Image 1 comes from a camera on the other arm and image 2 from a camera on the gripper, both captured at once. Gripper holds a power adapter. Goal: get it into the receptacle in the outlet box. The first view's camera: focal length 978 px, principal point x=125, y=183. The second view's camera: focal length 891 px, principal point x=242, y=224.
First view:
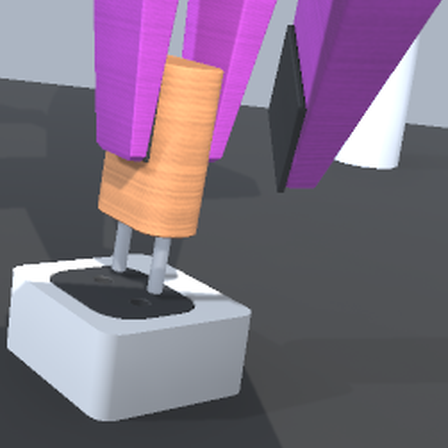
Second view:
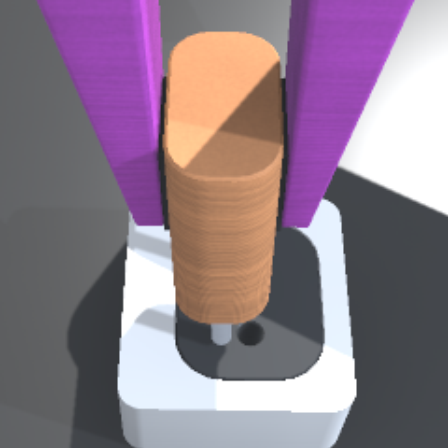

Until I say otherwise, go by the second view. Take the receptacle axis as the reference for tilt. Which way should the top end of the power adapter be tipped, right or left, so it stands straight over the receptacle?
It should be tipped right.
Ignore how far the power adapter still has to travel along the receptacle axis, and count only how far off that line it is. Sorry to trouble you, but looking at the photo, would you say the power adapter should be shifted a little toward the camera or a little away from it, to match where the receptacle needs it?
away
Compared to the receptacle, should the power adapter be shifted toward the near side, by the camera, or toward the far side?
Toward the far side, 2.6 mm.
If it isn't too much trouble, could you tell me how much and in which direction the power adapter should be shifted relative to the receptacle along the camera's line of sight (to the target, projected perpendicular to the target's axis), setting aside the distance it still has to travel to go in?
2.6 mm away from the camera
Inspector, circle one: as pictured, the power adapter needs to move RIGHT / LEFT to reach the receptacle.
Right
